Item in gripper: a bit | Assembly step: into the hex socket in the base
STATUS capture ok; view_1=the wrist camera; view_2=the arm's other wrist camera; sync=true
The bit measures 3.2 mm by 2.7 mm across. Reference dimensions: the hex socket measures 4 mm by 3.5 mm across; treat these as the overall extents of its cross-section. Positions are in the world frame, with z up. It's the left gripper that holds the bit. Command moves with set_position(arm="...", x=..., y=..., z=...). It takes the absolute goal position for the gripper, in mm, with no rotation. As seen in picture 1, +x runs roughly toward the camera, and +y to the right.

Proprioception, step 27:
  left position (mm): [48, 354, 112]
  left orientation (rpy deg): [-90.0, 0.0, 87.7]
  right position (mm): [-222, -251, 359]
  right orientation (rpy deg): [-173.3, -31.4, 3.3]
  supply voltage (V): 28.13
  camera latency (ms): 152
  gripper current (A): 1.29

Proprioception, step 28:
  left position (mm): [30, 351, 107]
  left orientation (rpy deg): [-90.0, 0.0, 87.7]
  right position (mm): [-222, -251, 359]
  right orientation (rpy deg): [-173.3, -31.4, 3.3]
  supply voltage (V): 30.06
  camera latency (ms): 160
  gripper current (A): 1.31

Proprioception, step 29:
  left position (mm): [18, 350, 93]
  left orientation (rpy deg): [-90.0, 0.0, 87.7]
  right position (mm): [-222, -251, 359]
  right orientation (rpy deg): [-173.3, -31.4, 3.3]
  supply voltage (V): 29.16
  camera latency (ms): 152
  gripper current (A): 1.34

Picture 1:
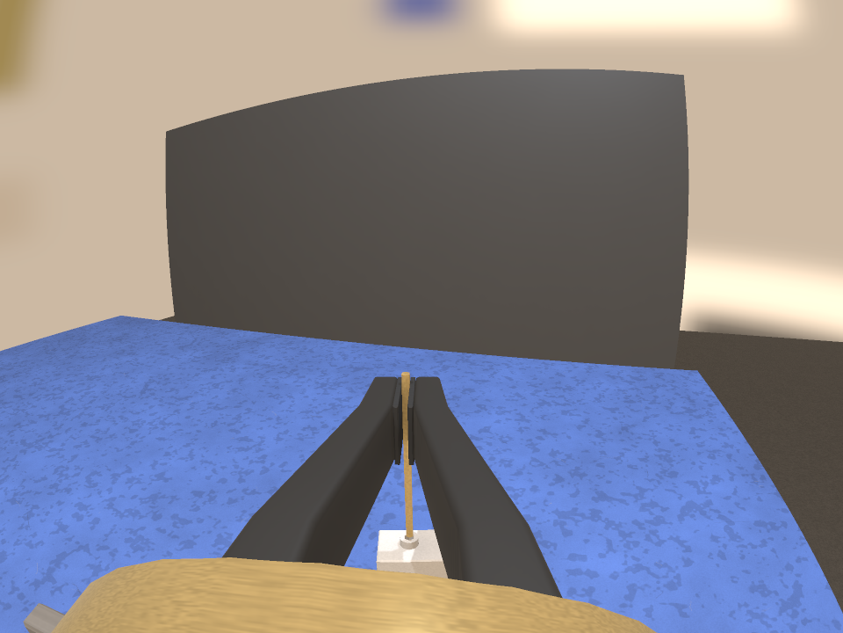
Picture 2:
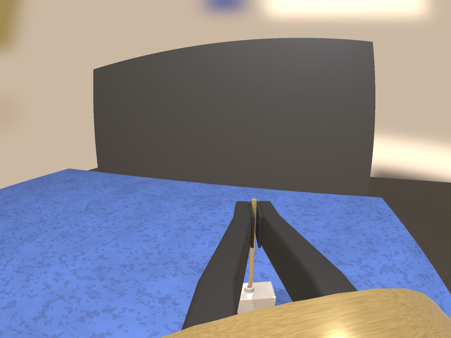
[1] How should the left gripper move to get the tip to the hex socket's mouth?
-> set_position(arm="left", x=16, y=350, z=90)
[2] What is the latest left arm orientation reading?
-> [-90.0, 0.0, 87.7]
